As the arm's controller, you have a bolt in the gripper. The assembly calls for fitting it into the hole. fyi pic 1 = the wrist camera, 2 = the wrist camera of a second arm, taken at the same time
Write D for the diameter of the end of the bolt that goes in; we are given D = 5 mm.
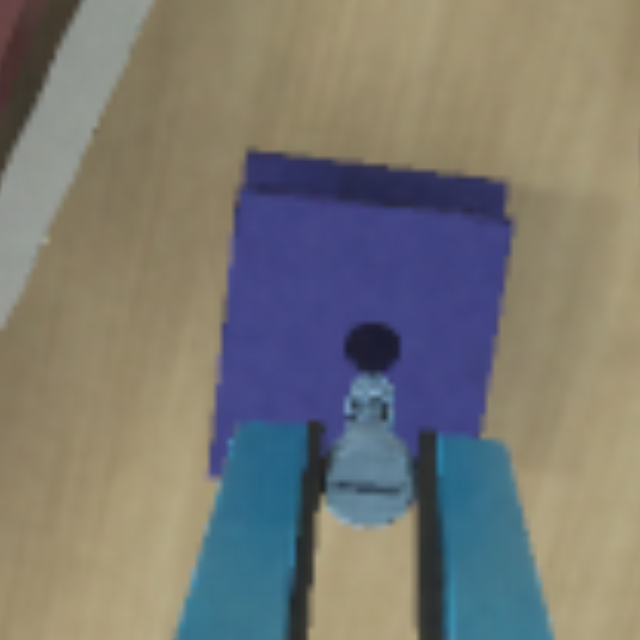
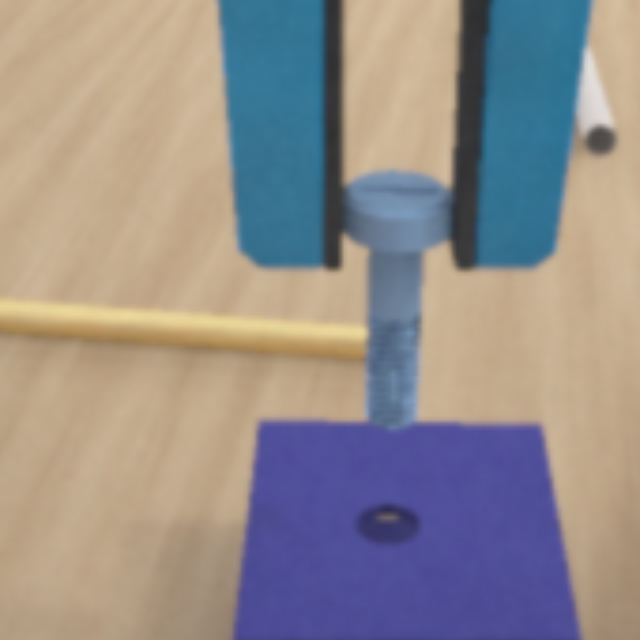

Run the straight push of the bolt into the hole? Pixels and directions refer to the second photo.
Yes. It's lined up and straight, so slide it straight in.
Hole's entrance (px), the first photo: (372, 348)
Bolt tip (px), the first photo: (371, 393)
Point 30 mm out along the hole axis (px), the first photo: (369, 463)
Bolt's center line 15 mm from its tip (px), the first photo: (369, 453)
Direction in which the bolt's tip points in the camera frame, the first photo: [0.00, -0.36, 0.93]
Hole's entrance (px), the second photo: (388, 524)
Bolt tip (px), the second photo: (391, 415)
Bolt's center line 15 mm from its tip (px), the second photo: (395, 271)
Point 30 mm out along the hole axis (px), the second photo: (396, 247)
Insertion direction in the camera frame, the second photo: [-0.08, 0.84, 0.54]
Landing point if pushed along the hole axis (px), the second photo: (388, 524)
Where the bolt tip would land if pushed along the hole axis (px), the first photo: (372, 348)
